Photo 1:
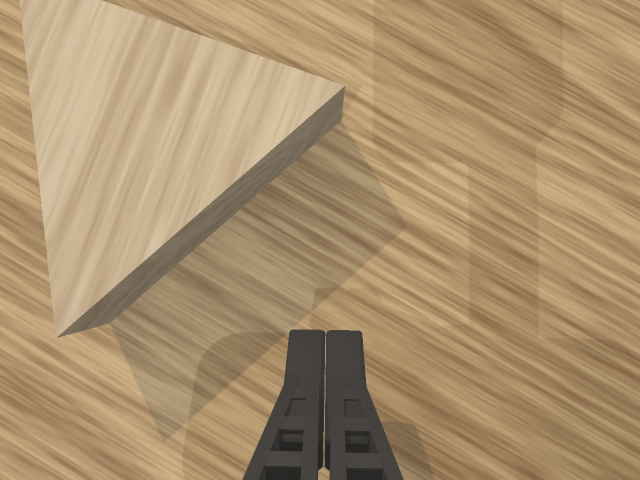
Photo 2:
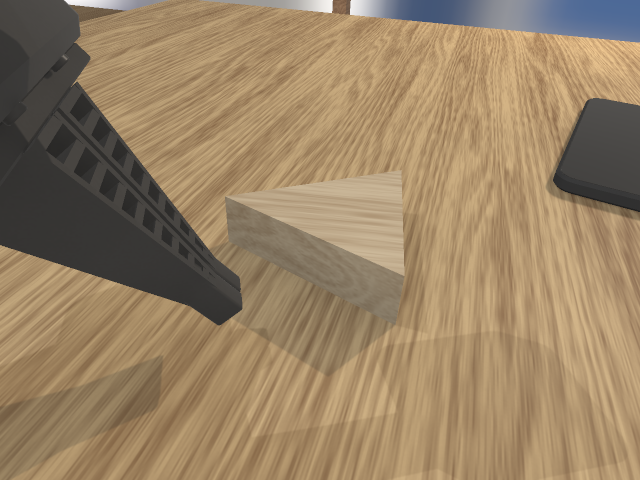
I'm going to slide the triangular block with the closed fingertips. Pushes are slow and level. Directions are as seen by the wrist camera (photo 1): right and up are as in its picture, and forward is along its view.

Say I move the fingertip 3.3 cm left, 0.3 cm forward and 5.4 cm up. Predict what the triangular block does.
It slides, and turns counterclockwise by about 20° (seen from above).
